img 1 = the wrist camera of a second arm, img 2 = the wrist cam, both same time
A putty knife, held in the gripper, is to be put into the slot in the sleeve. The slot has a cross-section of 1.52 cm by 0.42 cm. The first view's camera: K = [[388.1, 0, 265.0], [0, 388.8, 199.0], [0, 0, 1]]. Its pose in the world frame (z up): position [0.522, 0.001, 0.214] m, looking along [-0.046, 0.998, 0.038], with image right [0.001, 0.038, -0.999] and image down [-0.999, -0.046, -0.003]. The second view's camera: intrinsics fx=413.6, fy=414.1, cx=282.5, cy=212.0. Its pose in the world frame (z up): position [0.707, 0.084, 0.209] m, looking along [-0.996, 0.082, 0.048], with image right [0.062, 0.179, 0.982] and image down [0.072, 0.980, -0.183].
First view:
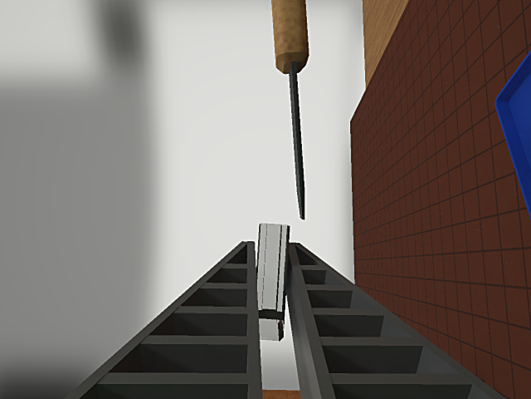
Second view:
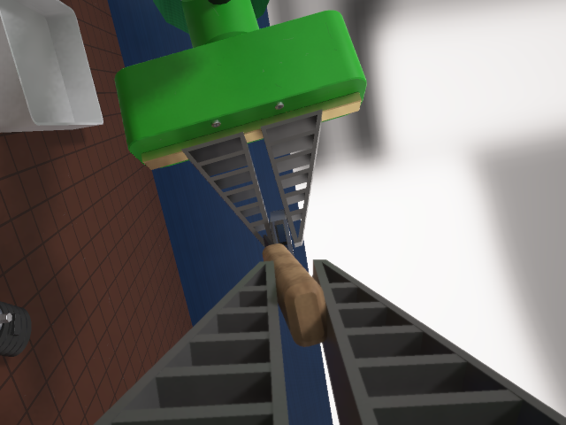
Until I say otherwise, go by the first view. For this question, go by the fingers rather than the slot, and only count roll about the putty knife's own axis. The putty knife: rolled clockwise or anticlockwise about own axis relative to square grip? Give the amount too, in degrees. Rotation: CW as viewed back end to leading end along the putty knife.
anticlockwise, 11 degrees
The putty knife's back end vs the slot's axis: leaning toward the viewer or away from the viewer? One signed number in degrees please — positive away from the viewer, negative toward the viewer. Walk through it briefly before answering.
If it were straight, the putty knife would be seen about 90° from end-on
It's seen about 85° from end-on
Its back end leans 90 - 85 = 5° toward the viewer, so its leading end points away from the viewer
Answer: -5
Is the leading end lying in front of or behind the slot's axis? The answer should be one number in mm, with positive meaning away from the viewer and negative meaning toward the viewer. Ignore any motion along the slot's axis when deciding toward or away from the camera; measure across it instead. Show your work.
The first view: leading end at (302, 218), slot at (274, 224)
The second view: leading end at (265, 245), slot at (281, 239)
Let g be the gap along the axis, d the offset away from the first view's camera, and s the offset to the right in the first view
s ≈ 8.1 mm
In the first view it looks 2.1 mm out along the axis: 1.0 g + 0.02 d = 2.1
In the second view it looks 1.9 mm out along the axis: 0.24 g + 0.97 d + 0.07 s = 1.9
Solving: g = 2.1 mm, d = 0.9 mm
Answer: +0.9
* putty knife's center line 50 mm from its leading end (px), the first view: (290, 46)
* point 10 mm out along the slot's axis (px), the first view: (276, 190)
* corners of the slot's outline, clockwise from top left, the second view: (274, 225), (283, 223), (289, 253), (280, 255)
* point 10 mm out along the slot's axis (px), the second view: (282, 245)
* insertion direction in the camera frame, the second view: [-0.02, -0.17, 0.98]
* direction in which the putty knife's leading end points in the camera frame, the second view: [-0.13, -0.07, 0.99]
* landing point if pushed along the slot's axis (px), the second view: (265, 244)
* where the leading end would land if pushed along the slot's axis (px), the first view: (302, 225)
